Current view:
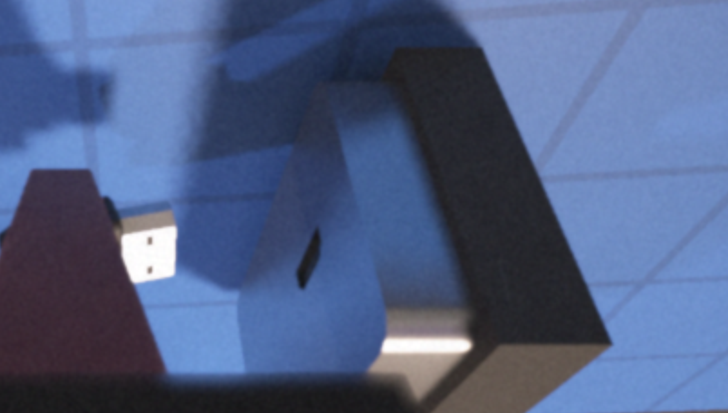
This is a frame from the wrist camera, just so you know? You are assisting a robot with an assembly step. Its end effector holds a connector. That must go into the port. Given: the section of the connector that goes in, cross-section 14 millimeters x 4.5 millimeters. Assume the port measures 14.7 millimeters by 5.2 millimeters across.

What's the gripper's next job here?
Swing the connector's back end 10 degrees up in the image and 7 degrees away from the camera, pivoting on its tip. Roll it 17 degrees clockwise, as seen from its back end. Move the connector 3 mm down in the image and 5 mm away from the camera. Then slide it straight in.
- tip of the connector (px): (170, 242)
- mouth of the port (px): (308, 262)
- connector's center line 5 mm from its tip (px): (141, 248)
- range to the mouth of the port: 14.0 cm
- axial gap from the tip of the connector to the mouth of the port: 24 mm
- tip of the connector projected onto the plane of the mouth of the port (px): (319, 242)
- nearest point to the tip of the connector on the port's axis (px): (166, 262)
